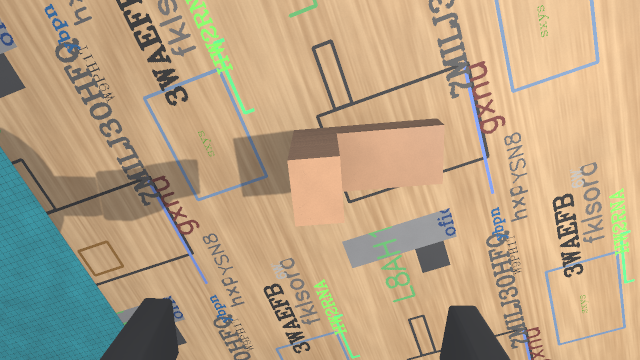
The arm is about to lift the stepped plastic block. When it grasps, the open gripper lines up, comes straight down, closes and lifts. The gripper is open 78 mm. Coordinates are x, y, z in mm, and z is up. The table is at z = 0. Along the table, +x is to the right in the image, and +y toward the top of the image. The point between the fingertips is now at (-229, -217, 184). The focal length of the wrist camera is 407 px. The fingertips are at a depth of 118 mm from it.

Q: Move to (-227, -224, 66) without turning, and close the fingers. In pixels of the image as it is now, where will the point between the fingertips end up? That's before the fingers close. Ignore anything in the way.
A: (318, 190)

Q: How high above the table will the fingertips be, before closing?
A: 66 mm

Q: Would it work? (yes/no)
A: no

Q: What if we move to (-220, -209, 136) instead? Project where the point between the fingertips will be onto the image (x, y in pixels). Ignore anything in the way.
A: (335, 225)

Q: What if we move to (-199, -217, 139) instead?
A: (388, 248)

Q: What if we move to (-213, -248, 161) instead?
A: (353, 351)

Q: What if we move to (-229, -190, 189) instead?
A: (308, 261)

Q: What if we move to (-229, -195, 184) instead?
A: (309, 266)

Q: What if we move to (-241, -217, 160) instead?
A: (277, 280)
